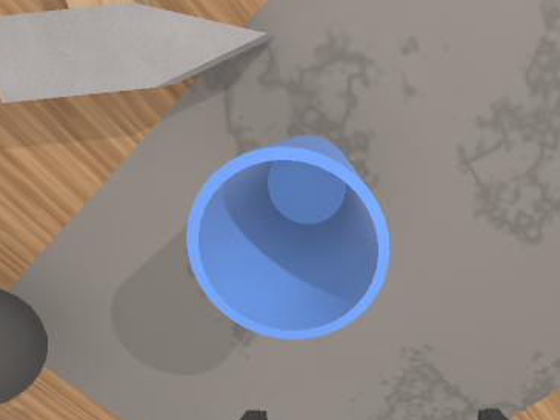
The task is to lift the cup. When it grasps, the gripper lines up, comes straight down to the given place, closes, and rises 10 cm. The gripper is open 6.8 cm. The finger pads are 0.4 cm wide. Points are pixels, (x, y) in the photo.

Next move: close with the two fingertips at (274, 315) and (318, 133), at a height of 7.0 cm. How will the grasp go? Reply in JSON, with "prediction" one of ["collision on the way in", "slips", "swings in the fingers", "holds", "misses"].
{"prediction": "holds"}
